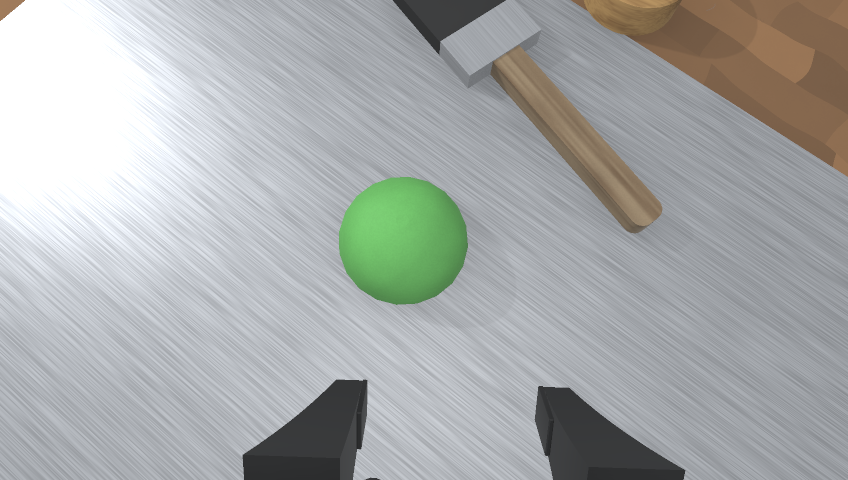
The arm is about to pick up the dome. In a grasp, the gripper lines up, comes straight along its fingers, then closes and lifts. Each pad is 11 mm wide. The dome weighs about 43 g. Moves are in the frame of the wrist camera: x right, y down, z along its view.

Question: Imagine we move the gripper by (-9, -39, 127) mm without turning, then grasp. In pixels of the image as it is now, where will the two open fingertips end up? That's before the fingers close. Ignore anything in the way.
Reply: (374, 245) and (468, 248)

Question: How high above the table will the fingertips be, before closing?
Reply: 16 mm

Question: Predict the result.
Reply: A finger hits the dome on the way in.

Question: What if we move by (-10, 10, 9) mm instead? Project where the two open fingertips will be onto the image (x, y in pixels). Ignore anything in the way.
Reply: (335, 423) and (496, 429)

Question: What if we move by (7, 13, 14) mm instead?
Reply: (396, 428) and (551, 433)

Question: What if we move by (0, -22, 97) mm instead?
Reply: (388, 285) and (494, 289)
